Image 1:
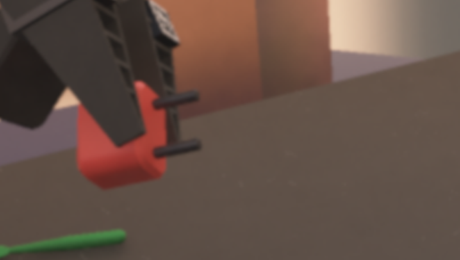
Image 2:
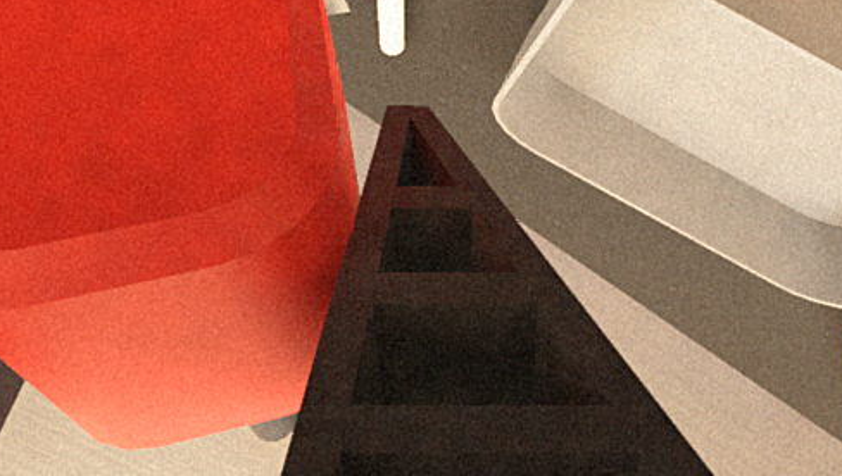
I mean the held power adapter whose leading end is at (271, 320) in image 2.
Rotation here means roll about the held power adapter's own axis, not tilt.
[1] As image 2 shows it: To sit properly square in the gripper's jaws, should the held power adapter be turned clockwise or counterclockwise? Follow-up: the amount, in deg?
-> 14° clockwise

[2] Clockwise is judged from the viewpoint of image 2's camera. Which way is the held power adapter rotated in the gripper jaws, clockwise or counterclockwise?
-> Counterclockwise

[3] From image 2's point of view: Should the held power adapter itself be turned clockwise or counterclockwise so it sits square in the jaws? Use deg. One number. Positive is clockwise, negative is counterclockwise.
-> 14

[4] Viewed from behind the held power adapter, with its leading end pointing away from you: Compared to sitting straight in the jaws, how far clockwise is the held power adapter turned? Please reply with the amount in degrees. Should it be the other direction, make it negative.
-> -14

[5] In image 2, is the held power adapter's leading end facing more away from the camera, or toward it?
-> Away
